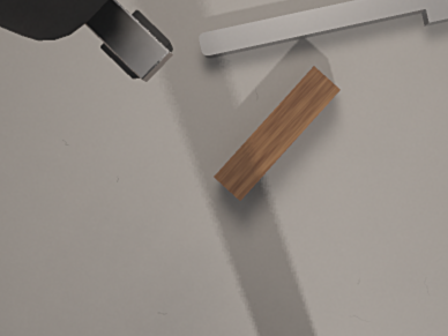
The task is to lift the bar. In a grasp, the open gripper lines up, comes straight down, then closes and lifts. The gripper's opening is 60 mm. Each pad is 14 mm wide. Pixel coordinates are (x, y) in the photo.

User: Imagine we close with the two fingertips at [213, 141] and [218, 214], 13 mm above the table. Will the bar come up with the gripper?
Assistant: No.
